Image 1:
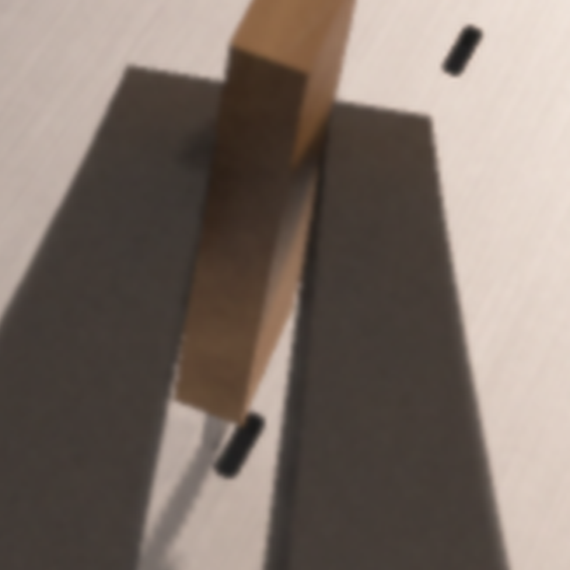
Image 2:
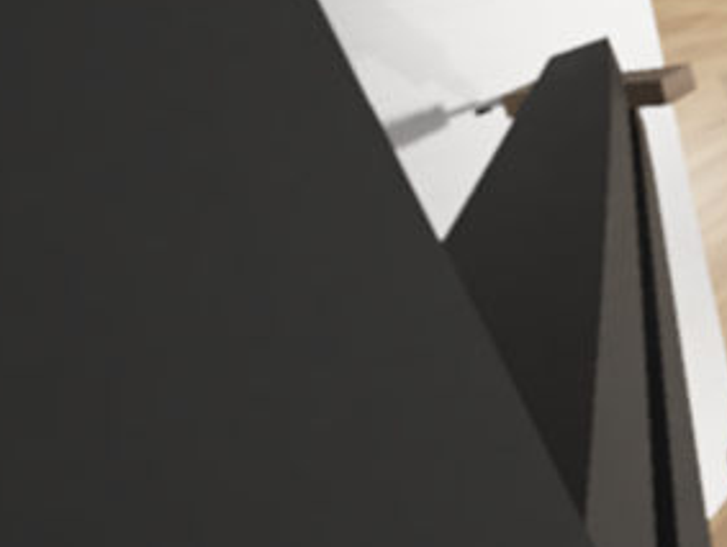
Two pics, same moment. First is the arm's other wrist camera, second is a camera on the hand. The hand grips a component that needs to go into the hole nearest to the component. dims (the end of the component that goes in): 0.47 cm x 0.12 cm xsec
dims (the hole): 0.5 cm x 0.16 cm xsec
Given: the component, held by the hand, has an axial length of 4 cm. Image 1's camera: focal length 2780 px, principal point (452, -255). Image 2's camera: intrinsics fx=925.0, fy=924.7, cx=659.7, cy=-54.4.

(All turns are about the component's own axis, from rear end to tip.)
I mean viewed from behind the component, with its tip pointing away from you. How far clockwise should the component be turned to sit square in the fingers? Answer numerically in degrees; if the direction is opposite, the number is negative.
-13

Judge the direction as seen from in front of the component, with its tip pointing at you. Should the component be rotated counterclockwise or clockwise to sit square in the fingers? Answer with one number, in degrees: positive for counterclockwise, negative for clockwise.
-13

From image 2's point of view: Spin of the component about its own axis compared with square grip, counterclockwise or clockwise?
clockwise
